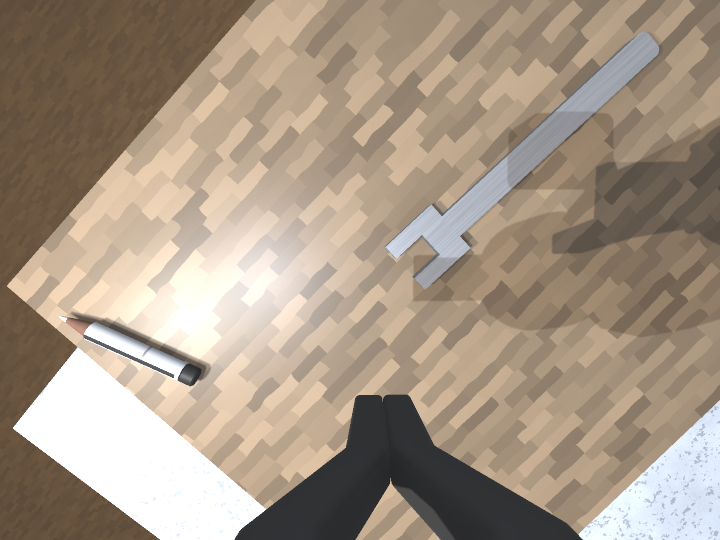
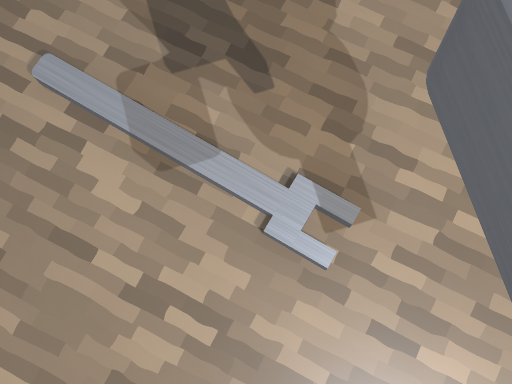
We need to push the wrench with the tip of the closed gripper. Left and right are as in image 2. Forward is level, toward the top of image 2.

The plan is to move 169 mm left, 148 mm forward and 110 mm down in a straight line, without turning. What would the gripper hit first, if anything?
Nothing
